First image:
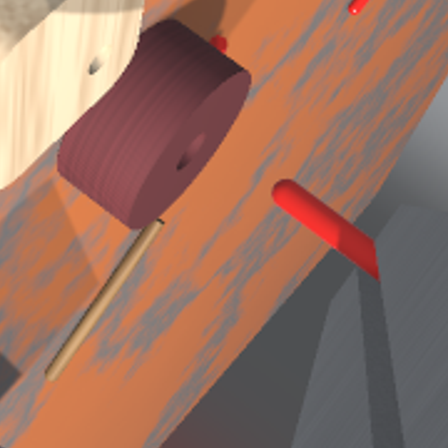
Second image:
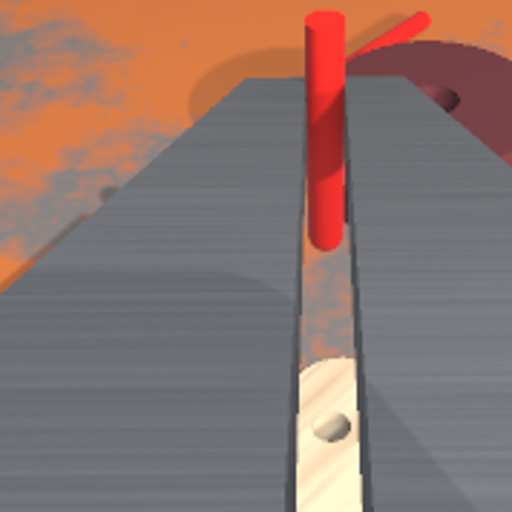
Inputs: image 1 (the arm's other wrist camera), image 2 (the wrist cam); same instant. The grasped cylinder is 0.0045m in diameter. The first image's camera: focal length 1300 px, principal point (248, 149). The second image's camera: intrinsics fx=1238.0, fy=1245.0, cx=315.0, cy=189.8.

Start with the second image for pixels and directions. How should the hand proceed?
Move the grasped cylinder 0.5 mm right. Then guide it straight in.
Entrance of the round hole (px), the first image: (100, 59)
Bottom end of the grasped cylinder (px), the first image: (274, 184)
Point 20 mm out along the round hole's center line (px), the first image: (202, 135)
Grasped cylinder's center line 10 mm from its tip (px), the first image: (328, 224)
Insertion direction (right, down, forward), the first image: [-0.79, -0.58, 0.18]
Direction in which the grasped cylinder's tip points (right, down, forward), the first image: [-0.79, -0.59, 0.19]
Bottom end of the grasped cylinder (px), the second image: (325, 246)
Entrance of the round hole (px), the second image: (331, 426)
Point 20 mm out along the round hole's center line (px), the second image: (330, 324)
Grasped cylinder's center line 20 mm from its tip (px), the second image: (325, 114)
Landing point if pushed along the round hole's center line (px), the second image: (327, 426)
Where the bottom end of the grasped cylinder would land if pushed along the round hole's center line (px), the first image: (102, 56)
